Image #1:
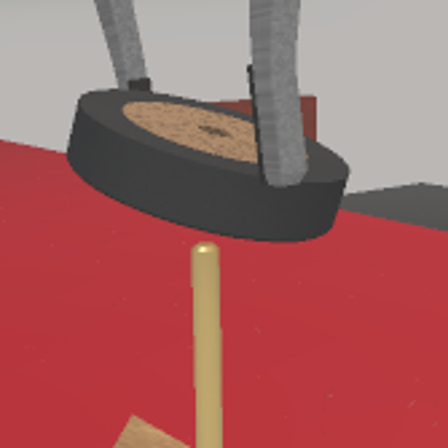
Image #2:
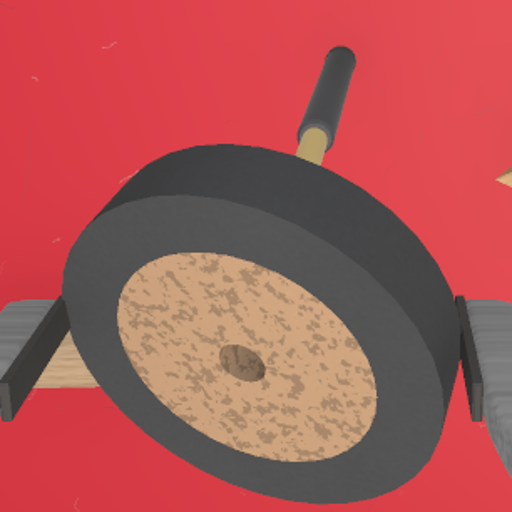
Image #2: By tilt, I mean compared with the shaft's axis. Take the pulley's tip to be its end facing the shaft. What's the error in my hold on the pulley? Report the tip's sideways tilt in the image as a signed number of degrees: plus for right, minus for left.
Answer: 9°
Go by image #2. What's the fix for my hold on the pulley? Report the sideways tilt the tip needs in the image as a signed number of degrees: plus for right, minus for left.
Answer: -9°
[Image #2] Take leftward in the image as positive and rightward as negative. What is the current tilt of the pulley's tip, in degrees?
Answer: -9°
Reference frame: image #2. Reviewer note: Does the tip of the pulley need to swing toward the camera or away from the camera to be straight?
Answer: The tip needs to swing 15° away from the camera.
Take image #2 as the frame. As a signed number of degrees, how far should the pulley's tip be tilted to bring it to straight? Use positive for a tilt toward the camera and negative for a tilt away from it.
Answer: -15°
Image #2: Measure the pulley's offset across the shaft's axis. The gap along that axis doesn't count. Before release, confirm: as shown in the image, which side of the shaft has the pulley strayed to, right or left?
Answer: Right
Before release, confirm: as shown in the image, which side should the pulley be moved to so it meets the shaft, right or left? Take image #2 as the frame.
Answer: Left
